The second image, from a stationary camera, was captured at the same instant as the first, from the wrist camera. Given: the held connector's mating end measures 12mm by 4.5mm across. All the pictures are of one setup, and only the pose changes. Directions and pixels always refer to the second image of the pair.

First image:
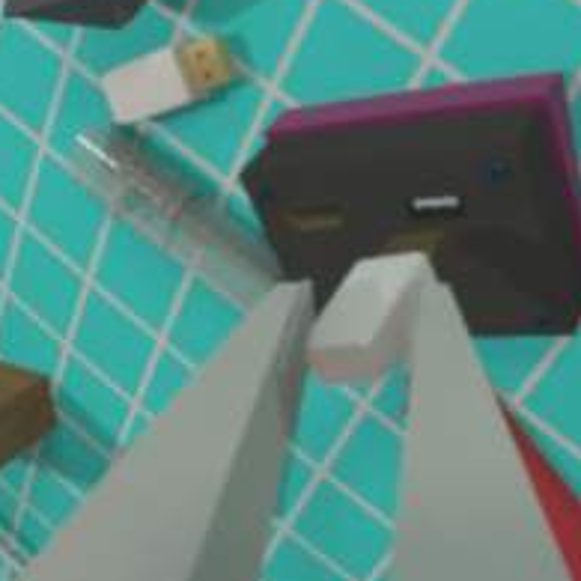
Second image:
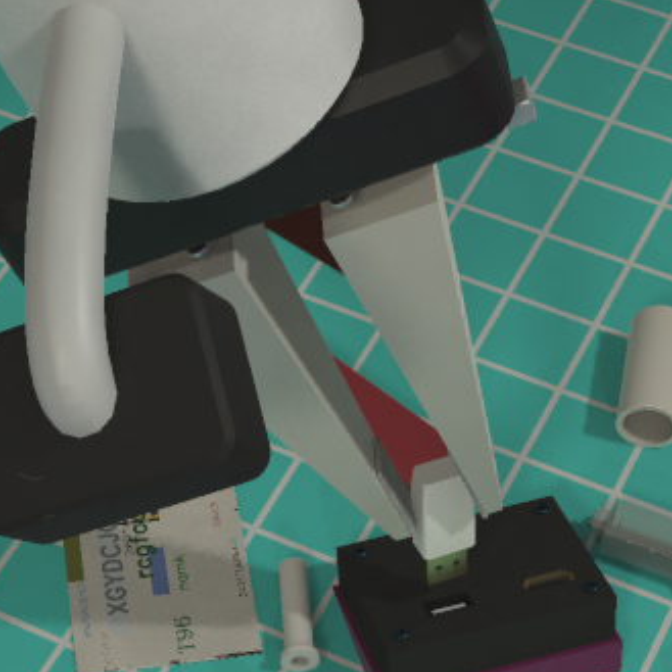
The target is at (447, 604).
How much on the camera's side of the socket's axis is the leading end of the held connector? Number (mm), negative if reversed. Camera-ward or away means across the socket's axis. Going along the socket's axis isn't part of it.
-1
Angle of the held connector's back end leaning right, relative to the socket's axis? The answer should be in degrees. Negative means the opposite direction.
0
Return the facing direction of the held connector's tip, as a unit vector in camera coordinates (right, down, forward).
[0.08, 0.72, 0.69]

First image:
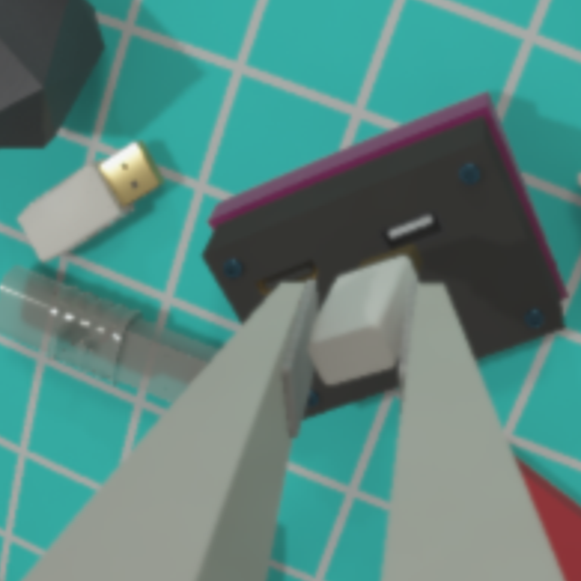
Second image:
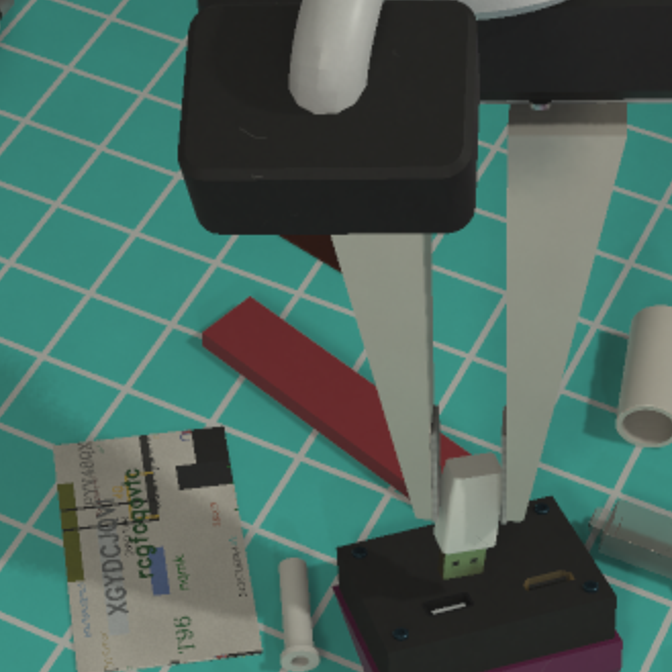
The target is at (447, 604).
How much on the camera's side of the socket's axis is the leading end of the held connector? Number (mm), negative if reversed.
-1
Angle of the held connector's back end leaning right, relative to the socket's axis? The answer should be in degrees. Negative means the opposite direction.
6
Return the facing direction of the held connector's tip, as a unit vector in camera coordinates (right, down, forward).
[-0.02, 0.71, 0.70]

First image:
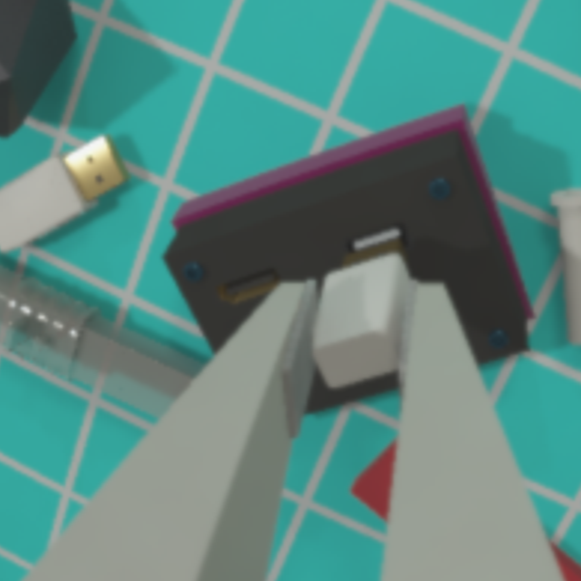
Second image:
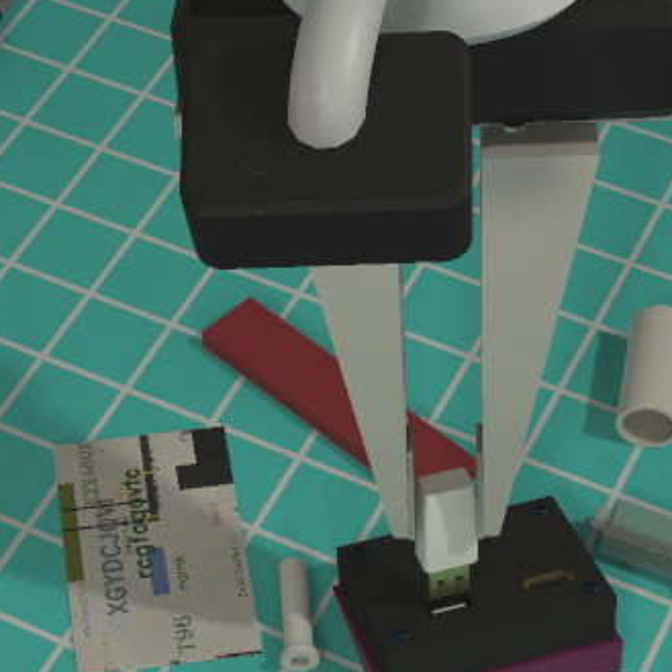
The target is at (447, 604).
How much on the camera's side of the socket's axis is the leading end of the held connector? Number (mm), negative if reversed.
0
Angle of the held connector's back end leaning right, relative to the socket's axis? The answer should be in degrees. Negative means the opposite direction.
0
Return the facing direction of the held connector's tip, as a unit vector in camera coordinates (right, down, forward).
[0.08, 0.75, 0.65]

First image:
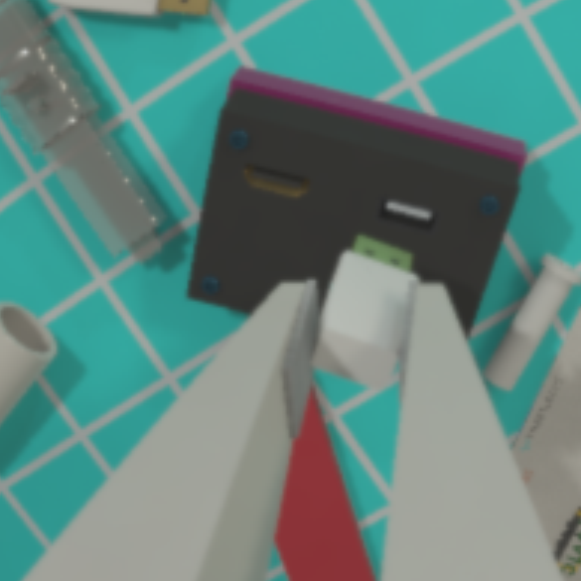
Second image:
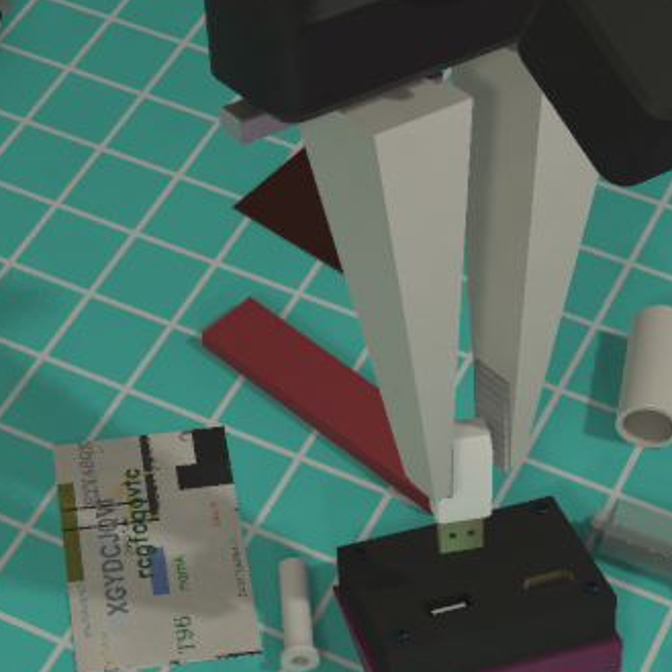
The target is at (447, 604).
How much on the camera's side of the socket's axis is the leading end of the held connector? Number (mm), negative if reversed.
-2
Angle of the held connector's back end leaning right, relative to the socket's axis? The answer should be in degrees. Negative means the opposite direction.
1
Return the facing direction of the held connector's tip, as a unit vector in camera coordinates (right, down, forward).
[0.05, 0.78, 0.62]

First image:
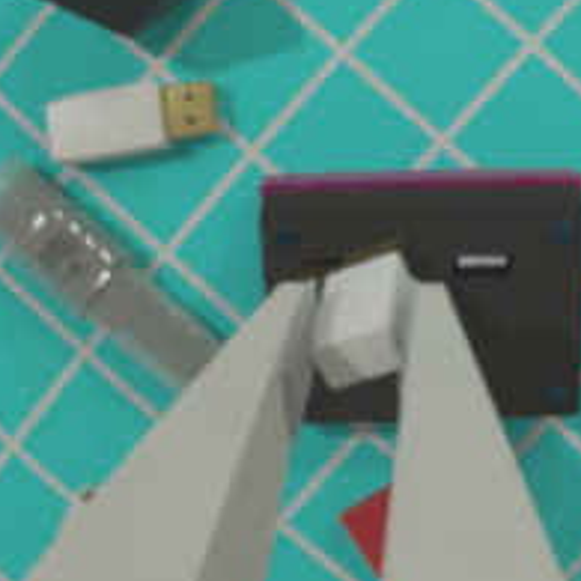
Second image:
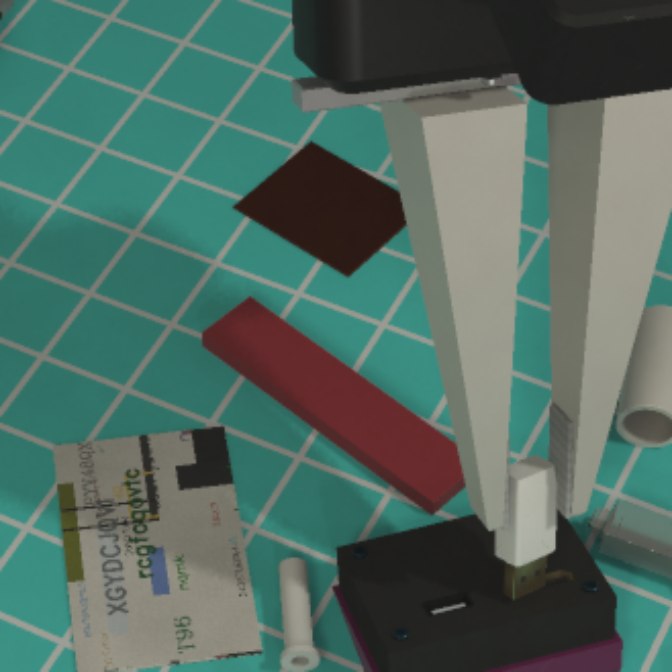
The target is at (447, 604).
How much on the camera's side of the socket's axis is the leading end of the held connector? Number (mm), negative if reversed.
-5
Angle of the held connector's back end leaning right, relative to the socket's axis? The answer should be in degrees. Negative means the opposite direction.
1
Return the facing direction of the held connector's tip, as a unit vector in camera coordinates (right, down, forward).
[0.05, 0.86, 0.51]

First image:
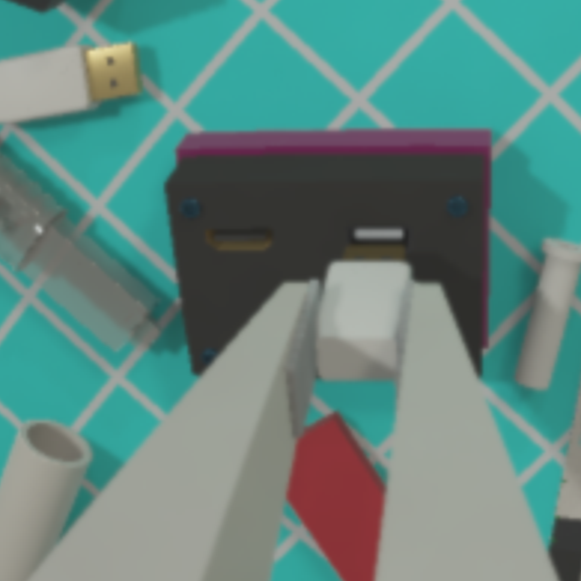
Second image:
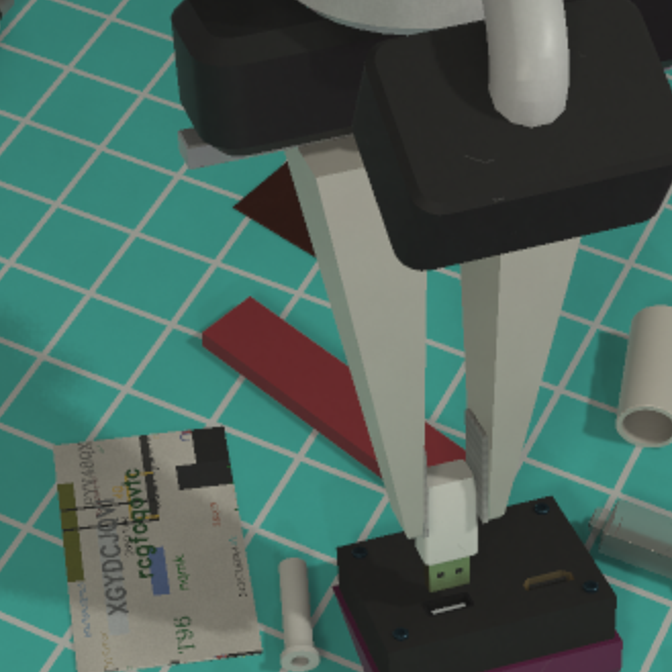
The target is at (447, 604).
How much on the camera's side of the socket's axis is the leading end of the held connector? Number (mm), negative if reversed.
0
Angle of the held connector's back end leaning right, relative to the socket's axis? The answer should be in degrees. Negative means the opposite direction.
0
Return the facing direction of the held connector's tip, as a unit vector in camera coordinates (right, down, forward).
[0.08, 0.75, 0.65]
